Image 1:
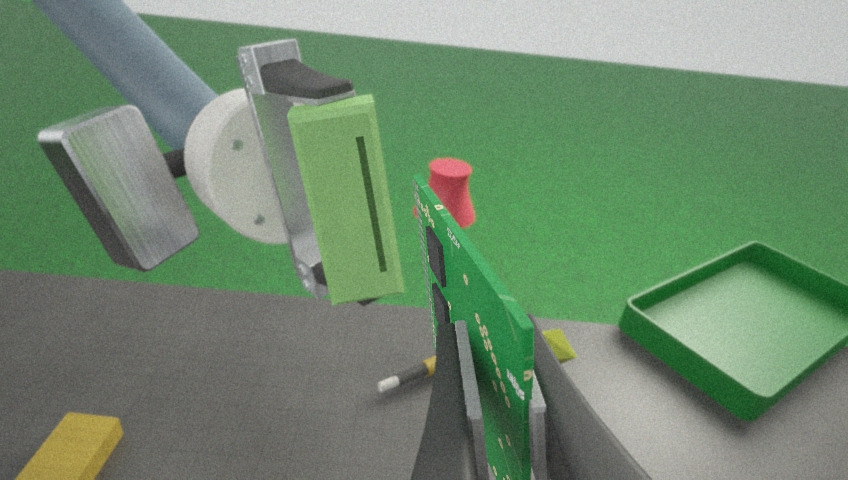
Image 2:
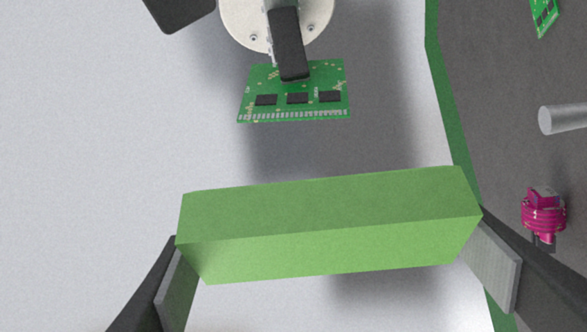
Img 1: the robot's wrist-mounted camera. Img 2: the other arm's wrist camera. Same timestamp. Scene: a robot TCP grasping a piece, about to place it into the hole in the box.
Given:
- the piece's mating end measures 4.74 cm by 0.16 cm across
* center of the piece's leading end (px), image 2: [292, 119]
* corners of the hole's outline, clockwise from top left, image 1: [355, 137], [363, 135], [387, 271], [380, 272]
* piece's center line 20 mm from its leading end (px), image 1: [457, 322]
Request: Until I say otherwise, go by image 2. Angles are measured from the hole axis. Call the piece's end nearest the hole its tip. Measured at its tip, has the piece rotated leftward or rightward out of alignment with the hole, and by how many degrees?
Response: Leftward, 5°
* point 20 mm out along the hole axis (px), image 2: [310, 162]
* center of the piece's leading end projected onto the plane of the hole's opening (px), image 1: [402, 189]
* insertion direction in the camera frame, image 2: [0.05, 0.77, -0.64]
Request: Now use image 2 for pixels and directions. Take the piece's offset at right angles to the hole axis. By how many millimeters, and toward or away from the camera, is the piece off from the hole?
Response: 10.7 mm away from the camera.
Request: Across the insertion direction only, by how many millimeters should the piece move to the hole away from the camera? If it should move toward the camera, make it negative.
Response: -10.7 mm
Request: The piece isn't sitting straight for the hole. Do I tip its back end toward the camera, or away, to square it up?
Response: Toward
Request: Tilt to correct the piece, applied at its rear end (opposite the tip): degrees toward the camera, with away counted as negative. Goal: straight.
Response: 8°
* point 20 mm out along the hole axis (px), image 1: [376, 234]
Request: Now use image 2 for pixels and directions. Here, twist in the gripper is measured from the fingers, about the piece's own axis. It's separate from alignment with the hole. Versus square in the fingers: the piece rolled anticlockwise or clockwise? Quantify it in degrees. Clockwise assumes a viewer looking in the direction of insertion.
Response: 1 degree clockwise
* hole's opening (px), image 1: [372, 208]
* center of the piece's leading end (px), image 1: [426, 267]
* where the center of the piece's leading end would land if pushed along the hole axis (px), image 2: [302, 232]
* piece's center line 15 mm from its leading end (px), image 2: [294, 99]
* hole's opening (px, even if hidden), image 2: [316, 214]
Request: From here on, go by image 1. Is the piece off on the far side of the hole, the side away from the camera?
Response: No
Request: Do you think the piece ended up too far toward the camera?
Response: Yes
